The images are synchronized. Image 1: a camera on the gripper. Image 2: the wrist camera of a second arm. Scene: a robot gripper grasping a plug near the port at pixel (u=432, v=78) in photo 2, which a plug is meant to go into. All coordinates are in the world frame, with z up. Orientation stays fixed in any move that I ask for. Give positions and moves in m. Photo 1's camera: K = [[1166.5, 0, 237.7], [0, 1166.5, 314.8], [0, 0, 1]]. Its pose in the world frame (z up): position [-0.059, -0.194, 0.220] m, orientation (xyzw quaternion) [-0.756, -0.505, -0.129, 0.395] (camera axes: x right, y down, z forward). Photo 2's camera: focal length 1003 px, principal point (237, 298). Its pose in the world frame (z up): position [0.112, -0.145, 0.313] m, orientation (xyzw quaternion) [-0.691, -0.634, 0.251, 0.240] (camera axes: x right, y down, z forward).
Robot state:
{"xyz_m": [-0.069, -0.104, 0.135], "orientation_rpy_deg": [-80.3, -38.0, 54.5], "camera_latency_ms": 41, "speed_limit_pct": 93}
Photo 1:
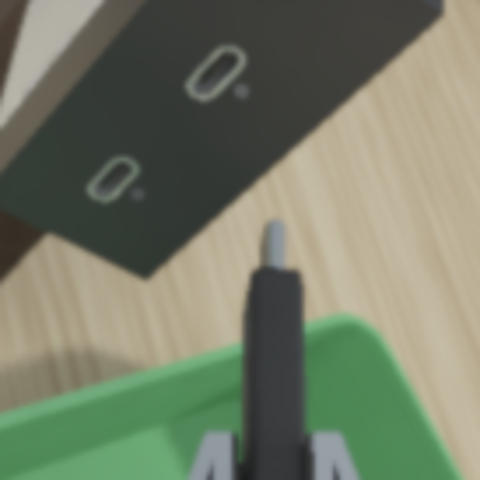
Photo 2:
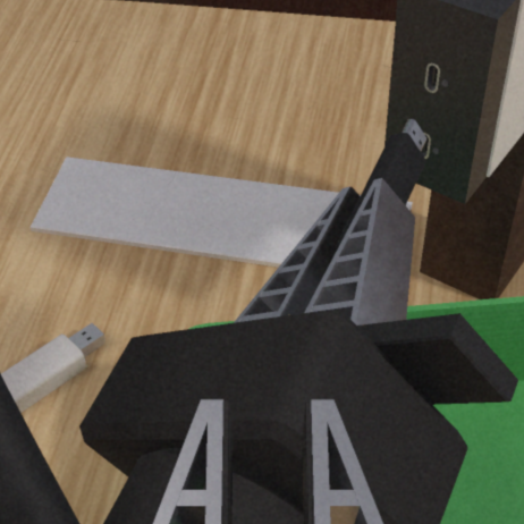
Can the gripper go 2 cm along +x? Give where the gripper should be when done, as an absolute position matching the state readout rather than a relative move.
[-0.049, -0.104, 0.135]
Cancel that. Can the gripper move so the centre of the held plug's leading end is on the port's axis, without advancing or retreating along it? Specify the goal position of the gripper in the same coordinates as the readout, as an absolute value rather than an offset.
[-0.074, -0.111, 0.132]
